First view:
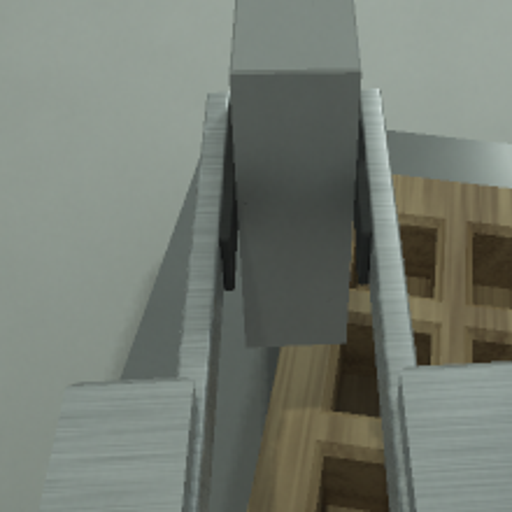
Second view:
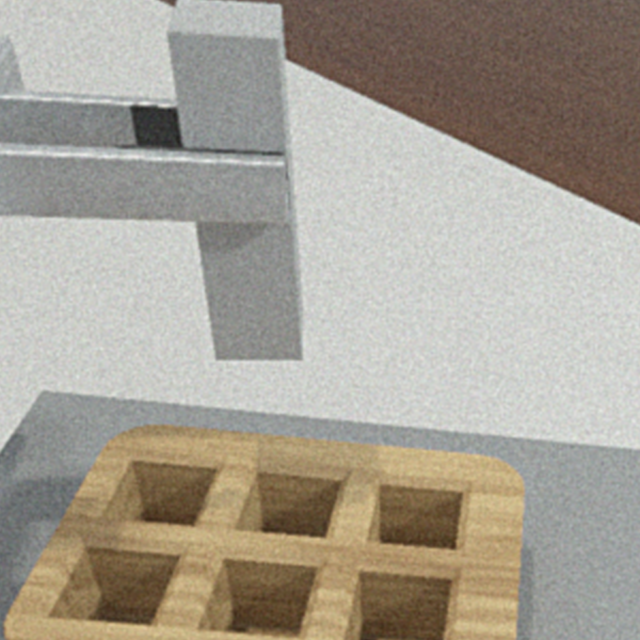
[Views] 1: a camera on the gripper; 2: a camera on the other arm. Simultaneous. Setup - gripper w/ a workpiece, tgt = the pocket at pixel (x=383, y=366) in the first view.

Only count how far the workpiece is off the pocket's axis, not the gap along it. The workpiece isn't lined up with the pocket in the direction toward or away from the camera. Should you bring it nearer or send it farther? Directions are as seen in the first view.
Farther
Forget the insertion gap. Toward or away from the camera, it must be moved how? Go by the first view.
Away from the camera
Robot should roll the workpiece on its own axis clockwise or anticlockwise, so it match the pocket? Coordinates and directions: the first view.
clockwise
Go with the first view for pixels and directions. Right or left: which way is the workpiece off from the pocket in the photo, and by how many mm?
Left, 18.6 mm
